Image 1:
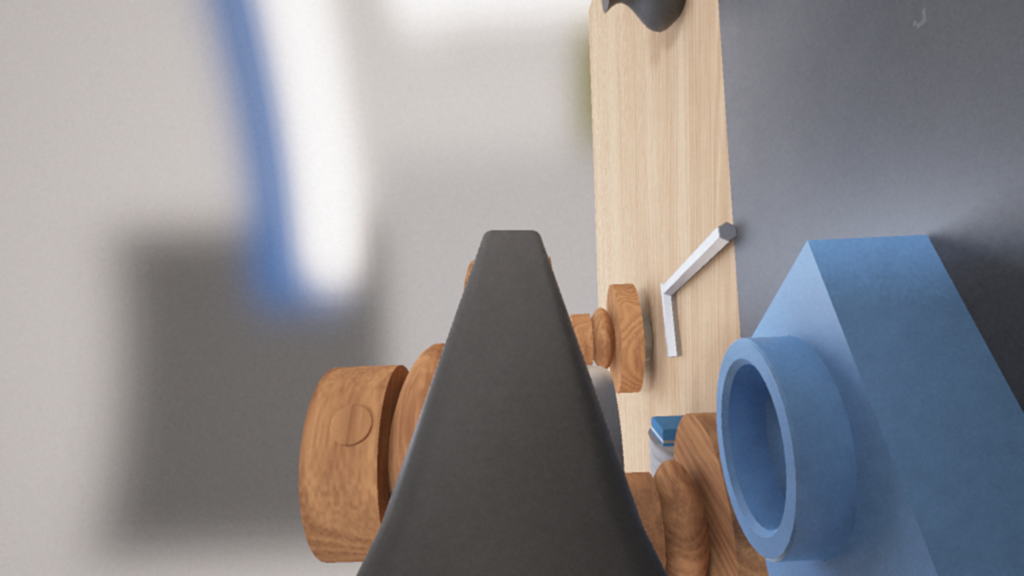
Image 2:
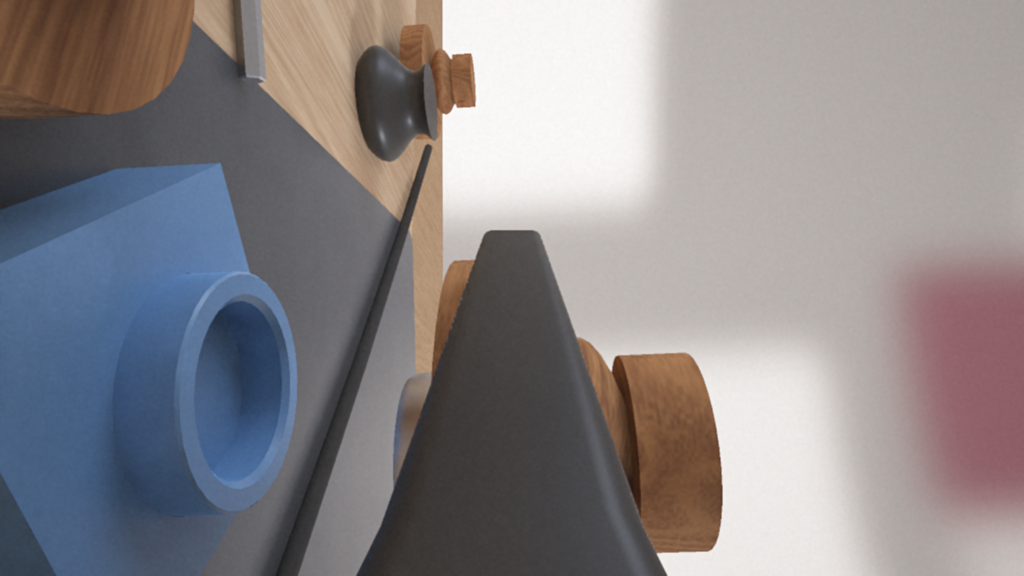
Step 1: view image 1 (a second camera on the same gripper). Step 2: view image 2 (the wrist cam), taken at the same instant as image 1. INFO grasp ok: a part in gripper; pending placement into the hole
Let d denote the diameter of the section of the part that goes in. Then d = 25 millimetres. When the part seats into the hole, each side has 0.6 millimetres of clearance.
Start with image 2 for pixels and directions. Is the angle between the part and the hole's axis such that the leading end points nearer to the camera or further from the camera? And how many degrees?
0°

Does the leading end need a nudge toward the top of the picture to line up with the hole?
Yes

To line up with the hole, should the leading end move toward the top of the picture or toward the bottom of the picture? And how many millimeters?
10.9 mm up

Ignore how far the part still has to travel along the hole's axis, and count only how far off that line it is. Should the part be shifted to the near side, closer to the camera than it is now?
Yes
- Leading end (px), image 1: (612, 450)
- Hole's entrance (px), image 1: (749, 444)
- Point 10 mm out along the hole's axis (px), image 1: (687, 446)
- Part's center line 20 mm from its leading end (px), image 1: (477, 455)
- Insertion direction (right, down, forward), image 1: [1.00, -0.05, -0.04]
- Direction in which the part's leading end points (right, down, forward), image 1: [1.00, -0.05, -0.04]
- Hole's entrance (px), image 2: (249, 388)
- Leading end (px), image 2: (412, 457)
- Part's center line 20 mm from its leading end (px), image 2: (547, 452)
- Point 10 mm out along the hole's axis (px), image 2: (316, 385)
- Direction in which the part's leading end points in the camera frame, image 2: [-1.00, 0.05, 0.04]
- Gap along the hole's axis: 23.7 mm
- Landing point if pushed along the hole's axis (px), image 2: (256, 463)
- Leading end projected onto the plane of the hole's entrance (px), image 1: (776, 445)

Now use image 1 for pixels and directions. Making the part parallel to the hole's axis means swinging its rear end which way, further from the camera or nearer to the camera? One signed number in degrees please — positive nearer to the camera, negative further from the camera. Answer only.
0
